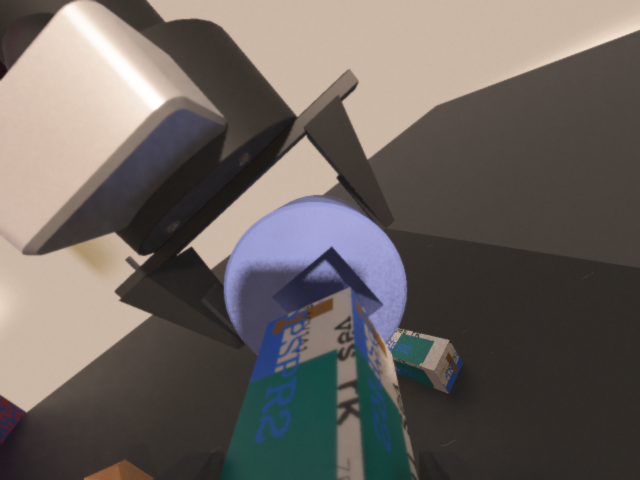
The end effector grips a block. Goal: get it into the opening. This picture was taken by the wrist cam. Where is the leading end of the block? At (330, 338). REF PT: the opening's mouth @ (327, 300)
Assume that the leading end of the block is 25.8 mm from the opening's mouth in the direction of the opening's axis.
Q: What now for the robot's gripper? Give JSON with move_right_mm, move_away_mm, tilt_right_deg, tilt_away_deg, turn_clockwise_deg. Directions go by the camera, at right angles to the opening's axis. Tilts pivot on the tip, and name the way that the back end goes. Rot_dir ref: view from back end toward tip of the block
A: {"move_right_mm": -1.0, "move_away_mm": -1.9, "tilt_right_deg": 2, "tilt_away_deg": -13, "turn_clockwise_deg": -12}
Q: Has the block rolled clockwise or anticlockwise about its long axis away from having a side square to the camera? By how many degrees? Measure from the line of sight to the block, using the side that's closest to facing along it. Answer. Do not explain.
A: Anticlockwise, 30°
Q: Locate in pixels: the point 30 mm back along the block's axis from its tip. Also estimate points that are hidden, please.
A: (327, 433)
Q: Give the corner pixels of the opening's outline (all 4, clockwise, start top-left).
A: (271, 296), (331, 246), (383, 305), (323, 351)
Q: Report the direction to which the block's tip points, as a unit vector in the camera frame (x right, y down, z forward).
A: [0.05, -0.42, 0.91]
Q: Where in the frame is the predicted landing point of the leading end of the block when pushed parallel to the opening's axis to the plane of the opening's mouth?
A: (330, 305)
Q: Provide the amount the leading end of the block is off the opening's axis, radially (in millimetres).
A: 2 mm
